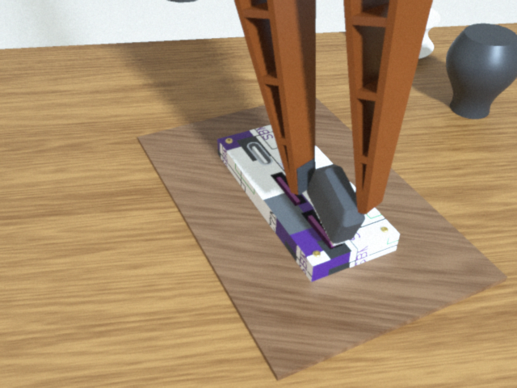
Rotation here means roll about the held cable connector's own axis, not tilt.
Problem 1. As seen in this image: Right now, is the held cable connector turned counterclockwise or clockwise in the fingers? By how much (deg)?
31.4° clockwise
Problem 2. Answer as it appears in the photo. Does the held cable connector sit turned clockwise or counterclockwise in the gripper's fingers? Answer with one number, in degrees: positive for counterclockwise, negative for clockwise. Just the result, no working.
-31.4
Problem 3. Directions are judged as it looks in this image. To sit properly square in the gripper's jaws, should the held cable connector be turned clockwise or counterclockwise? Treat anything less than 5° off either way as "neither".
Counterclockwise
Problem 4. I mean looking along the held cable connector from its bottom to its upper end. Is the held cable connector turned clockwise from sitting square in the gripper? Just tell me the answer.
No
